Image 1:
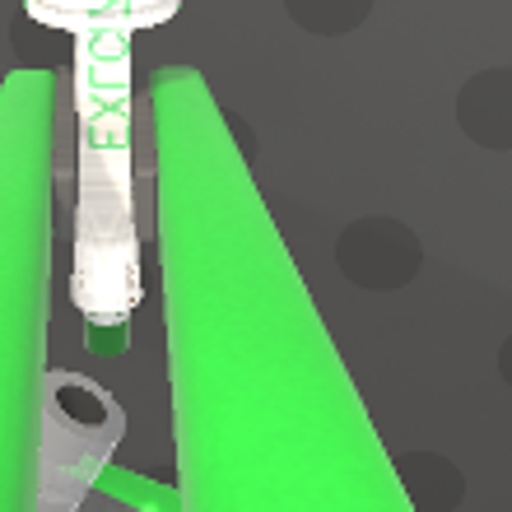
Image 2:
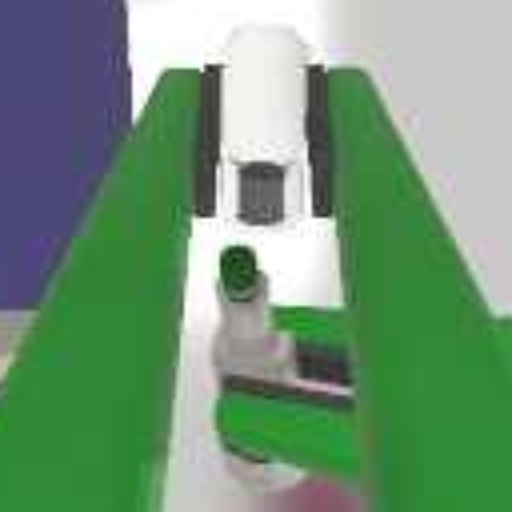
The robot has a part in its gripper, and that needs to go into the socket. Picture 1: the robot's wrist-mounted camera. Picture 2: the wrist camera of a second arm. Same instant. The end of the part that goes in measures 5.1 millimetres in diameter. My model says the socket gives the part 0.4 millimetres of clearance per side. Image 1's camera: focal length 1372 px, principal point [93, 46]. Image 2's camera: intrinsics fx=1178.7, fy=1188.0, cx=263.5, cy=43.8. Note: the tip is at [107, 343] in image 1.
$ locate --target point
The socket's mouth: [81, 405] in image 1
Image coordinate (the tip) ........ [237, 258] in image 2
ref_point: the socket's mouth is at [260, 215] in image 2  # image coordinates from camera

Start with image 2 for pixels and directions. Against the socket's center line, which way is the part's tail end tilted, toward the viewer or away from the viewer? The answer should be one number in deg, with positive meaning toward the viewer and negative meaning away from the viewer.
-26
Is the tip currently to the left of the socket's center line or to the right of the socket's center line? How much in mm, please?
left, 3 mm
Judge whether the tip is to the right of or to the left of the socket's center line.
left
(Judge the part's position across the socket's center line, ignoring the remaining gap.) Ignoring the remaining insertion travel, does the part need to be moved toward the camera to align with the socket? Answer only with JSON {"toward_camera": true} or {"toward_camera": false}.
{"toward_camera": true}
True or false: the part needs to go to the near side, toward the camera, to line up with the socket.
True
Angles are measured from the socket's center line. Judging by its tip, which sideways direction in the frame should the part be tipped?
Right
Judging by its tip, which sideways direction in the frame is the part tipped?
Left
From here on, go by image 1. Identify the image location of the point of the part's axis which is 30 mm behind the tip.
[103, 89]
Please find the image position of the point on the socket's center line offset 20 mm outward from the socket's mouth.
[167, 261]
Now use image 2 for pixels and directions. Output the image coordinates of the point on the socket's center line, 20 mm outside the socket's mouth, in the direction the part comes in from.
[257, 356]
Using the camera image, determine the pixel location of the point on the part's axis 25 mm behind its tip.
[255, 365]
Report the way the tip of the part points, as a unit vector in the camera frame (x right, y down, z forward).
[-0.09, -0.73, -0.68]
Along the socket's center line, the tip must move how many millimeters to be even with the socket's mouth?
6 mm
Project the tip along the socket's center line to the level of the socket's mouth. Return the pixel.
[238, 211]
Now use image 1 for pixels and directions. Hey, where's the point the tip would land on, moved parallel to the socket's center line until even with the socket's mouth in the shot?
[80, 387]
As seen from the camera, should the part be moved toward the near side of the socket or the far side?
near
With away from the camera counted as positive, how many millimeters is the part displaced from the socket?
3 mm
